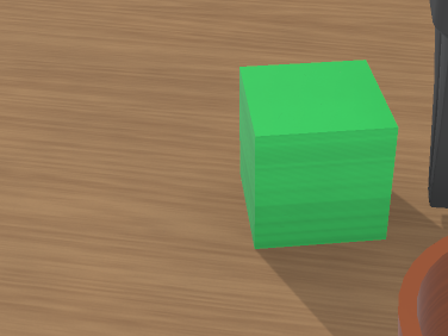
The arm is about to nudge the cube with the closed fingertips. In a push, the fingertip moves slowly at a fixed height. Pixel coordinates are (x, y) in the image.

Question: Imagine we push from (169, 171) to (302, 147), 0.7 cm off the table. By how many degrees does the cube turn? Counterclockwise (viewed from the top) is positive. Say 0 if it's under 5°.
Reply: -40
